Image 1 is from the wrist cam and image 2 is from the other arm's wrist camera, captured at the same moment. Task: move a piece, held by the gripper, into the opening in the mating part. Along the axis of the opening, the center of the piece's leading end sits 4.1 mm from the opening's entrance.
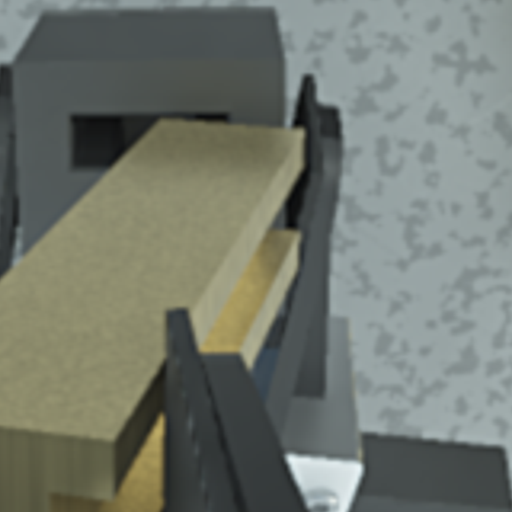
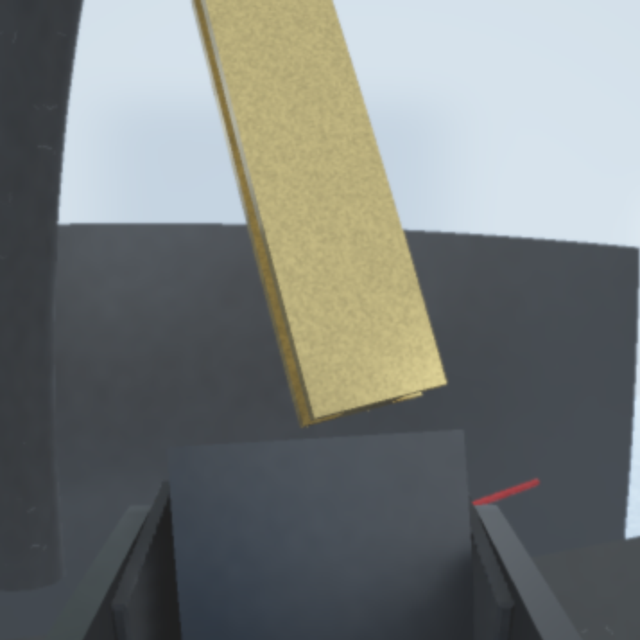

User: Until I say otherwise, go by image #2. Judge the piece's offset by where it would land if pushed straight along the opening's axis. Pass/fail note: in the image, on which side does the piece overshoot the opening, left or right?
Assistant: Right
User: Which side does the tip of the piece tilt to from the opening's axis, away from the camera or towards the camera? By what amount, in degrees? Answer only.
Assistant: 1 degree away
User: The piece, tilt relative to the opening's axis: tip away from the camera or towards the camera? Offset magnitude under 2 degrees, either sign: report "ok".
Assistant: ok
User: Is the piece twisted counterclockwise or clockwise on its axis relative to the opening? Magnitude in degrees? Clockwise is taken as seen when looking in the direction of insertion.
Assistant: 2 degrees clockwise
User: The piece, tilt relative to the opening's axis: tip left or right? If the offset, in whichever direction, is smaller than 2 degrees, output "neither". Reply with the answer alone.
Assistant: Right
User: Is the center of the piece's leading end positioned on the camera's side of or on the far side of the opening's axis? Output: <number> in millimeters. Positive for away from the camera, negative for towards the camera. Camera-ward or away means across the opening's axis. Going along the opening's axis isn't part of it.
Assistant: 2.6
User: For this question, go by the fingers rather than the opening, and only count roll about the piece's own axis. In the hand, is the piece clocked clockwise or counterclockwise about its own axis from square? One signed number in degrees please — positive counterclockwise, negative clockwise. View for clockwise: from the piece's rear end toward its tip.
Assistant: 0
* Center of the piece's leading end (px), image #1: x=230, y=193
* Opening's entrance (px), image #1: x=151, y=191
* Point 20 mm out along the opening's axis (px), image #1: x=142, y=248
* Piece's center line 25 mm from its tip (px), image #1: x=182, y=263
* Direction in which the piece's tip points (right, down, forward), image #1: [0.27, -0.32, 0.91]
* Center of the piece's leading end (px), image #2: x=369, y=407
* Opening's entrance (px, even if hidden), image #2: x=299, y=444
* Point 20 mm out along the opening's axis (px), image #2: x=289, y=284
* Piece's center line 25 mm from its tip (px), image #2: x=318, y=221
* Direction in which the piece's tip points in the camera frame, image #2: [0.26, 0.96, -0.01]
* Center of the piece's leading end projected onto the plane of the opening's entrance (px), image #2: x=371, y=439
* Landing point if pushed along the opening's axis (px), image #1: x=230, y=182
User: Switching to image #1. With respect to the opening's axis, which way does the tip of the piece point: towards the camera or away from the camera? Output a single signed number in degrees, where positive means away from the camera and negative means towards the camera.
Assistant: 0
